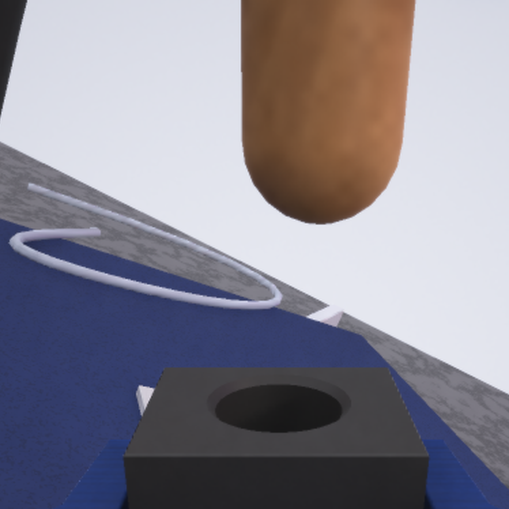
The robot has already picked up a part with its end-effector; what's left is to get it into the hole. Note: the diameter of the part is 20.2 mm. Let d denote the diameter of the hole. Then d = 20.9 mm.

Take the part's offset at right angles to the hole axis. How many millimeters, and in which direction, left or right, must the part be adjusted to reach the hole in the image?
5 mm, left
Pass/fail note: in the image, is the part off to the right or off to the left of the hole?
Off to the right
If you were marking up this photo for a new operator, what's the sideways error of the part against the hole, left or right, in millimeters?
Right, 5 mm
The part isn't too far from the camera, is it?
No, it isn't.
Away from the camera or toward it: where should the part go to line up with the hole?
Away from it
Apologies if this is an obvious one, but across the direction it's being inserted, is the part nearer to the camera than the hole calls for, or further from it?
nearer
